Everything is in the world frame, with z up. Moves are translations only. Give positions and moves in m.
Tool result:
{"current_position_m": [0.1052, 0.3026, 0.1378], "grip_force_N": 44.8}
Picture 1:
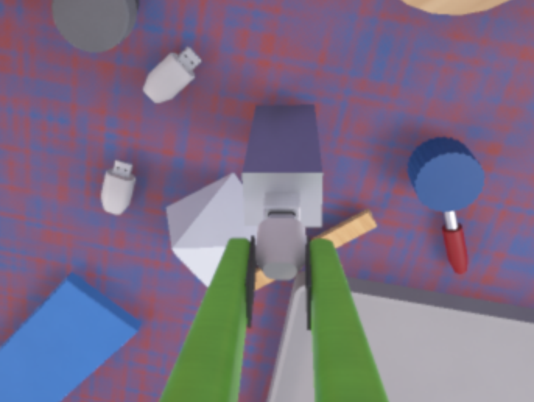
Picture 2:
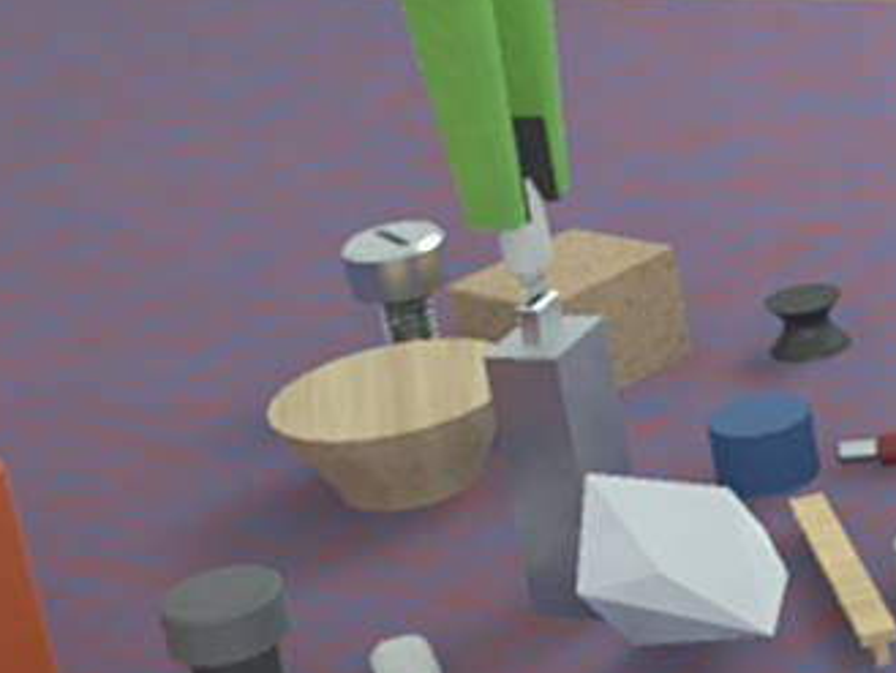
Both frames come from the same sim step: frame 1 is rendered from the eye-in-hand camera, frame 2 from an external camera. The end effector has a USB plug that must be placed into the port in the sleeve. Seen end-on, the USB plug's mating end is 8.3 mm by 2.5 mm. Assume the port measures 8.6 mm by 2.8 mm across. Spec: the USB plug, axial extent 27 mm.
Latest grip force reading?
44.8 N
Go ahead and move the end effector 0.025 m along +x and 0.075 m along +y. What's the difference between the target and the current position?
[0.0250, 0.0750, 0.0000]
